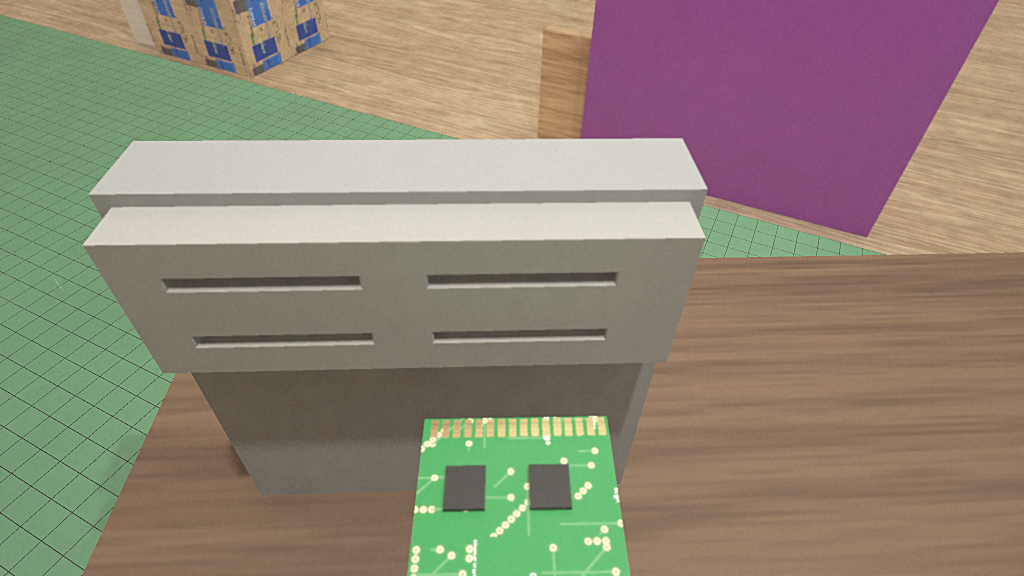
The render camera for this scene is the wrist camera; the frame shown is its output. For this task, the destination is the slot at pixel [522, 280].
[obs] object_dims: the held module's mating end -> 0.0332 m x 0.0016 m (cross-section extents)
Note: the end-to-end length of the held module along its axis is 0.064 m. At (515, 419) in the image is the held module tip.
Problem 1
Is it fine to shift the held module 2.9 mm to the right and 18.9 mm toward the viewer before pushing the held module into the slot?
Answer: Yes. It's already straight, so go ahead.
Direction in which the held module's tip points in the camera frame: [-0.01, -0.70, 0.72]
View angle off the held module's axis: 57°
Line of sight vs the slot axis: 43°
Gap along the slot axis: 17.0 mm
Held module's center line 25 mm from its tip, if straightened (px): (523, 559)
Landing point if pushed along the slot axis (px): (511, 348)
